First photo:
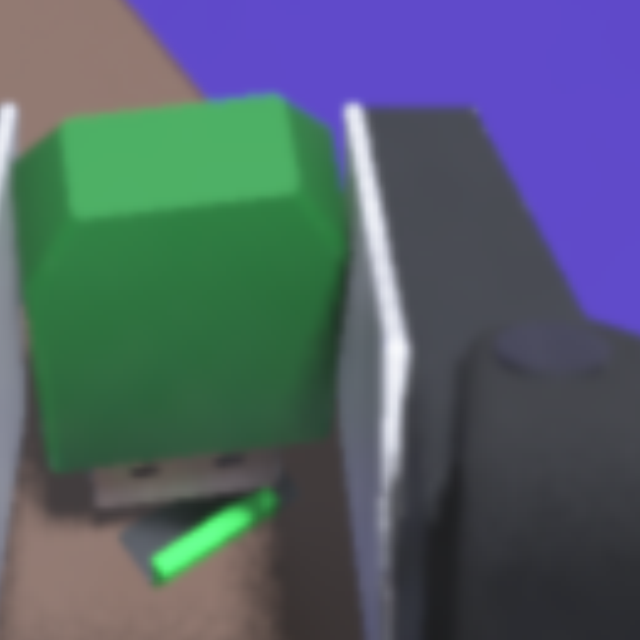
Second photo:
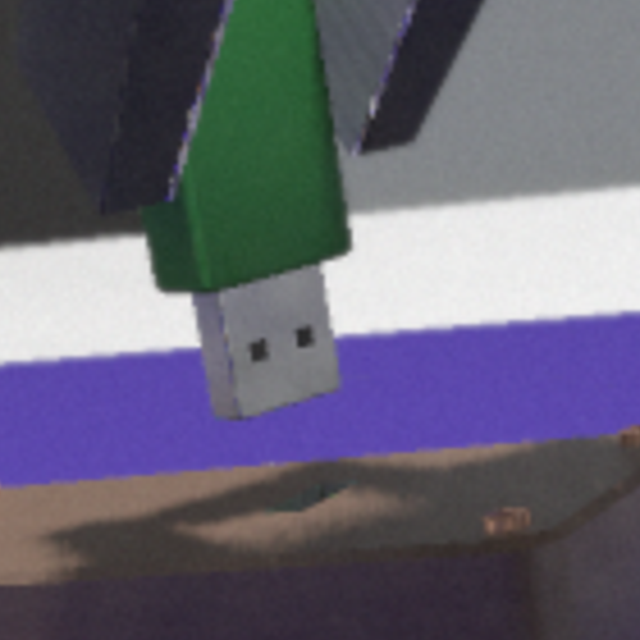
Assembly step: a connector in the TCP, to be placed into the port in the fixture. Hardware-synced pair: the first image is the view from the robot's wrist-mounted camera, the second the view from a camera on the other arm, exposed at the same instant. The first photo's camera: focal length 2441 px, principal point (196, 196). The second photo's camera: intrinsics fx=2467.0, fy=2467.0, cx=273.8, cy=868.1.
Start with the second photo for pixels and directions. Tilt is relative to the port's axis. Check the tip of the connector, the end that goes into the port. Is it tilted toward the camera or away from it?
Away from it
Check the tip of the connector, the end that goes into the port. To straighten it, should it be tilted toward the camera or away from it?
Toward the camera
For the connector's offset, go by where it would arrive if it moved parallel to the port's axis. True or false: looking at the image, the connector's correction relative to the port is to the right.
True
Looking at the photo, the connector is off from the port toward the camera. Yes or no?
Yes
